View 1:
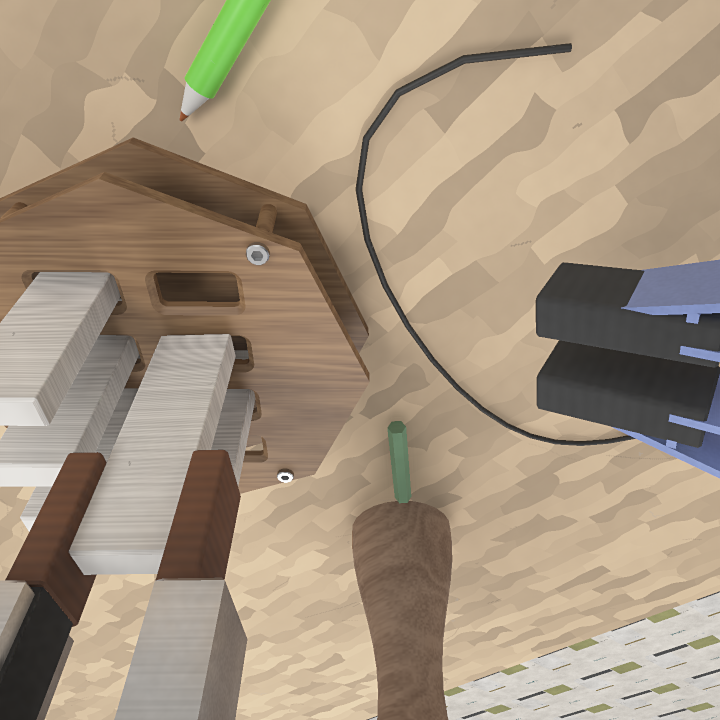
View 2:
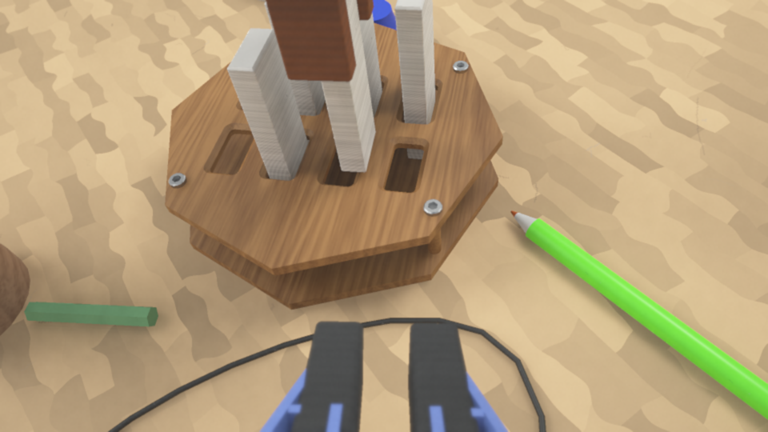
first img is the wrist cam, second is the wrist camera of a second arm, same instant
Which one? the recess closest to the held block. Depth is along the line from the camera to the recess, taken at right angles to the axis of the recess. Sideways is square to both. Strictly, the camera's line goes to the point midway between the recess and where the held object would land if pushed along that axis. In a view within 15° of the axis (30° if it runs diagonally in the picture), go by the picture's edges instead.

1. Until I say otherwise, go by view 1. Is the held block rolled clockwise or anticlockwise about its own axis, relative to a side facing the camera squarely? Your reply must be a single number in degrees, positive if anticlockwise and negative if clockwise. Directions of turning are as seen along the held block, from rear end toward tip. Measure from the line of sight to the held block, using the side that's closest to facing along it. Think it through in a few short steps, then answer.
Across its tip, its midline runs from (167, 346) to (231, 344)
Square to the camera, that would run from (166, 334) to (230, 355)
So it's rolled about 26° anticlockwise
=> 26
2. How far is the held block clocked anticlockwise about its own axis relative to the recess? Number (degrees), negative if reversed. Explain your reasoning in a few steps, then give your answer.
Across its tip, its midline runs from (167, 346) to (231, 344)
Matched to the recess, that would run from (166, 344) to (231, 345)
So it's rolled about 3° anticlockwise
=> 3
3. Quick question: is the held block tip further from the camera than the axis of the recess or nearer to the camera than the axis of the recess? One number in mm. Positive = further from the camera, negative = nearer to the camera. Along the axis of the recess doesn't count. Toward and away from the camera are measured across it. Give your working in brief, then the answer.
View 1: tip at (199, 345), recess at (209, 354)
View 2: tip at (359, 151), recess at (344, 158)
Let g be the gap along the axis, d the offset away from view 1's camera, and s the offset to the right in view 1
s ≈ -3.7 mm
In view 1 it looks -1.8 mm out along the axis: 0.68 g + 0.74 d + 0.01 s = -1.8
In view 2 it looks 5.9 mm across the axis (right is positive): -0.69 d - 0.72 s = 5.9
Solving: g = 2.5 mm, d = -4.7 mm
=> -4.7
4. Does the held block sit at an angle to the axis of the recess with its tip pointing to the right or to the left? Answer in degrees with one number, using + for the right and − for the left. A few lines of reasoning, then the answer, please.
Tip at (199, 345)
50 mm back along its center line: (153, 477)
If it were straight, that would be at (155, 477)
The difference has a component of 1.3 px to the left
At about 4.33 px/mm, that's 1.3 / 4.33 = 0.3 mm
Its rear end leans asin(0.3 / 50) = 0° that way
=> 0
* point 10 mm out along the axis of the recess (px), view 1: (202, 375)
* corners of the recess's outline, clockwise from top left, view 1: (167, 339), (244, 339), (249, 368), (175, 367)
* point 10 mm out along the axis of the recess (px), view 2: (340, 139)
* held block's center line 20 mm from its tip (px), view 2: (351, 111)
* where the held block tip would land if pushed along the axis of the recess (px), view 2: (360, 156)
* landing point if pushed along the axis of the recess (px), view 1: (201, 339)
